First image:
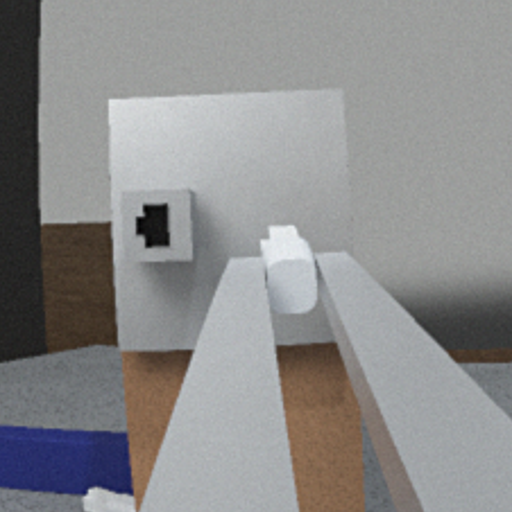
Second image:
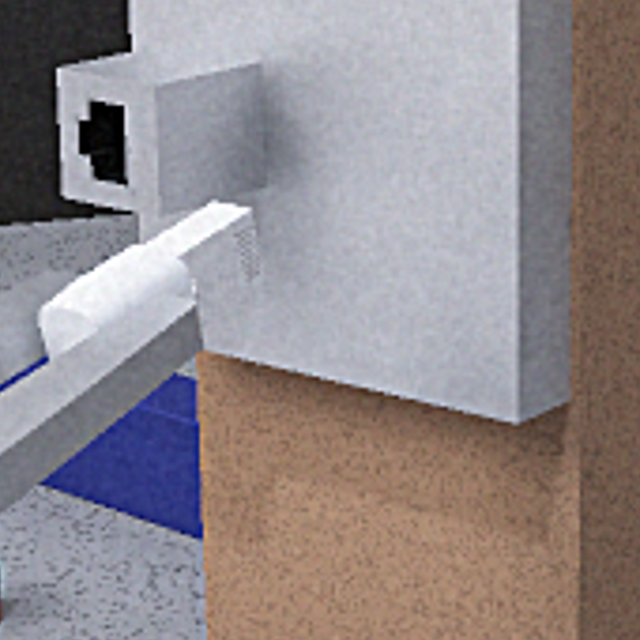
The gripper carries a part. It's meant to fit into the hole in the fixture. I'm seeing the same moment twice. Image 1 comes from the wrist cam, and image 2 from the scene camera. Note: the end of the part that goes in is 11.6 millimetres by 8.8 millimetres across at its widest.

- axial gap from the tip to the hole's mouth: 9.4 mm

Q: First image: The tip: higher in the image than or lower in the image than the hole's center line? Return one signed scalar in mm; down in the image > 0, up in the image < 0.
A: 5.5

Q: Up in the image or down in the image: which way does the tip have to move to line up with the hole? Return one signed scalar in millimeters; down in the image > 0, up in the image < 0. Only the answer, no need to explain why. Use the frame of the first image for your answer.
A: -5.5
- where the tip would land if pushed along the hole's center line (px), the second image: (287, 227)
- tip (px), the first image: (282, 247)
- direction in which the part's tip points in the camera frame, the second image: [0.46, -0.45, 0.77]
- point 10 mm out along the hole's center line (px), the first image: (151, 225)

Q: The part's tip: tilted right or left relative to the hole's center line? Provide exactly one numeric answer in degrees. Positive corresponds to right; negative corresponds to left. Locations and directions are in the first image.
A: -1

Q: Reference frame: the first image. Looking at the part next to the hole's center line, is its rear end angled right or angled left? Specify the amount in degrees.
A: 1° right
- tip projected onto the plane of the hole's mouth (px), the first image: (280, 246)
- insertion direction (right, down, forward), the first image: [-0.04, 0.17, 0.98]

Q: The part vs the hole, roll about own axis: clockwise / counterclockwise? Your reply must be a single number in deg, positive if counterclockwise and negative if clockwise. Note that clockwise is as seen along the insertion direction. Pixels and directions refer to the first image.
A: 0
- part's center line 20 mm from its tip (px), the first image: (288, 270)
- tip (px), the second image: (241, 242)
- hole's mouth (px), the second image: (108, 142)
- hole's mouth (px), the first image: (156, 225)
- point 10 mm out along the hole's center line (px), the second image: (56, 155)
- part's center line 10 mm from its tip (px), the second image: (192, 274)

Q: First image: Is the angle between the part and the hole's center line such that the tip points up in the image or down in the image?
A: up

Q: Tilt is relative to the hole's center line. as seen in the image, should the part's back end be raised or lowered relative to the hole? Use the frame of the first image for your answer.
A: it should be raised.
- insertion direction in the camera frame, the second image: [0.46, -0.23, 0.86]

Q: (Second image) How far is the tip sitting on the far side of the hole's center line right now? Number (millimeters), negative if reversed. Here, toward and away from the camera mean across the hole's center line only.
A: -28.8
